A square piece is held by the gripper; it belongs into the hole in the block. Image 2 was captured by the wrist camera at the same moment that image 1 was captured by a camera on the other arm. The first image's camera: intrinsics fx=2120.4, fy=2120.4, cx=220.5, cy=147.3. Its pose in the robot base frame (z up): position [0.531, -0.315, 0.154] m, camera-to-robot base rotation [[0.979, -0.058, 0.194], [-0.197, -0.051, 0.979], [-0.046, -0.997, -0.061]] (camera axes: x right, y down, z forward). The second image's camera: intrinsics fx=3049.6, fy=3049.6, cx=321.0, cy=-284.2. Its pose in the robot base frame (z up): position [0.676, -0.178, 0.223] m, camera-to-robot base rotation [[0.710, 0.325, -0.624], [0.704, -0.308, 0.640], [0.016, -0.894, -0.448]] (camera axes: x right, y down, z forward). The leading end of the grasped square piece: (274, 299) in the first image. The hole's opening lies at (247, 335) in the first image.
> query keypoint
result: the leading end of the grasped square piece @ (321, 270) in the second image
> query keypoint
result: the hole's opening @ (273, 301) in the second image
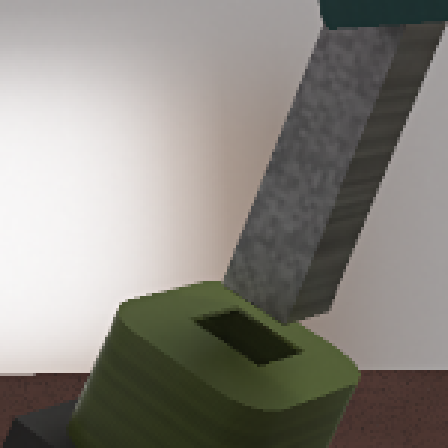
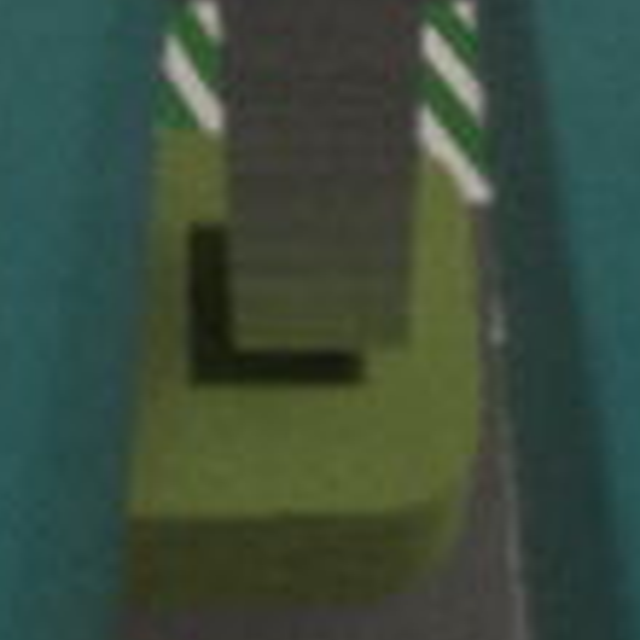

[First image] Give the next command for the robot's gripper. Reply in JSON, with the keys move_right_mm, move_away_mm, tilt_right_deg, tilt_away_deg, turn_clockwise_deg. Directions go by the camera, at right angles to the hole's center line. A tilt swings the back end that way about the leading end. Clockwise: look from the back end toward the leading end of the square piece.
{"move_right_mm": -1.1, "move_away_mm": -2.2, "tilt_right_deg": 3, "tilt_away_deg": 1, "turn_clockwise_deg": -1}
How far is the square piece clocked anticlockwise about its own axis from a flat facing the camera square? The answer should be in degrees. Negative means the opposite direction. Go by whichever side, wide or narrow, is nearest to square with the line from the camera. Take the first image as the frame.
-26
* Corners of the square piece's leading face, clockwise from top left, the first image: (220, 285), (265, 273), (327, 313), (284, 326)
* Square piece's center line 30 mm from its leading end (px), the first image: (370, 61)
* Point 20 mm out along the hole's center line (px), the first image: (317, 182)
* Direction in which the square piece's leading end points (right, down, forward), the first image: [-0.34, 0.88, 0.33]
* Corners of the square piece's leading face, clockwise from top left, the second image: (237, 193), (405, 193), (408, 350), (234, 350)
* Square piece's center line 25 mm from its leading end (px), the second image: (321, 41)
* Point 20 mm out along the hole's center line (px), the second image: (281, 144)
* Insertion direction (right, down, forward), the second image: [-0.03, 0.55, 0.83]
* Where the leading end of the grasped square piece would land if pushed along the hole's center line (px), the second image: (318, 302)
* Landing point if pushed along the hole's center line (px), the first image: (259, 332)
